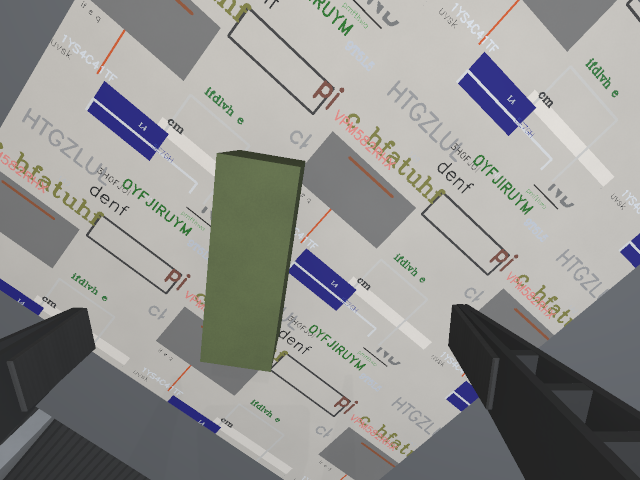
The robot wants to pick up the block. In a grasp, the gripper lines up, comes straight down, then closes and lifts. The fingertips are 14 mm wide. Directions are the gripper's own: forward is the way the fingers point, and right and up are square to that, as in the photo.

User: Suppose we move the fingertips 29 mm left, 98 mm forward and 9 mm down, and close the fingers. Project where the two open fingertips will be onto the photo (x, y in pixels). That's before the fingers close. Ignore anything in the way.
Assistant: (153, 254) and (338, 252)

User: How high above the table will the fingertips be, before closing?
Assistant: 27 mm

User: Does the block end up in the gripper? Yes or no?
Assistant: Yes
